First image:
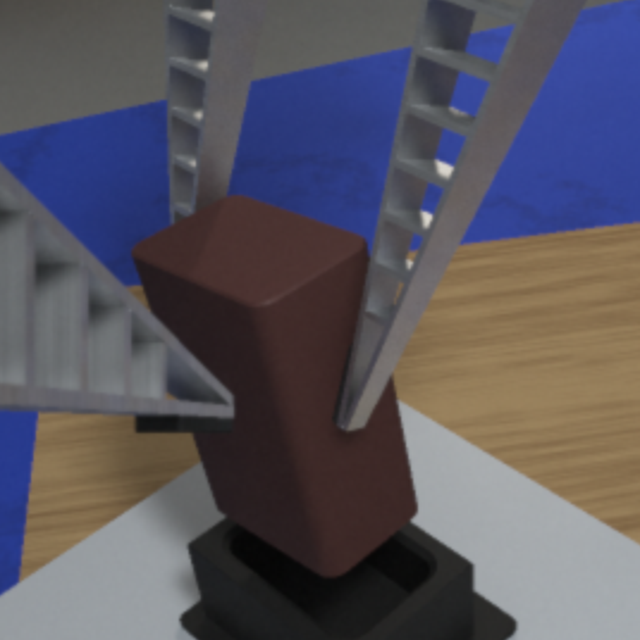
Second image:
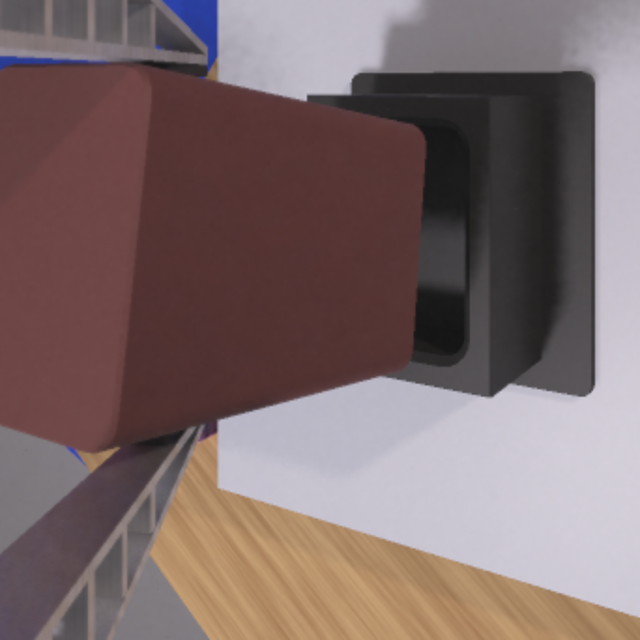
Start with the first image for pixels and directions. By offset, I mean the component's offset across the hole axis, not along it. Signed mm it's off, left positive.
1.7 mm
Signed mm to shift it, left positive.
-1.7 mm
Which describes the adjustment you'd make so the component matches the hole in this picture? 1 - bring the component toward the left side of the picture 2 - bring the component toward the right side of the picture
2
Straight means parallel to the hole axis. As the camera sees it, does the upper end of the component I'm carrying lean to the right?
No
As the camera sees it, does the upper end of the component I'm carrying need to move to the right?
Yes
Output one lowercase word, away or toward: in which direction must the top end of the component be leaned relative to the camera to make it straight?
toward
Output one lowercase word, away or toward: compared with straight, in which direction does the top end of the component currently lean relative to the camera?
away
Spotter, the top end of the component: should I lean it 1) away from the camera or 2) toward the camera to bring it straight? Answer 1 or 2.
2
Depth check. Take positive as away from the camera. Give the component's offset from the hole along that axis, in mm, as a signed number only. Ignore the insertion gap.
+1.2
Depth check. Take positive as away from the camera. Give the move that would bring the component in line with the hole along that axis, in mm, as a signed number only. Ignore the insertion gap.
-1.2
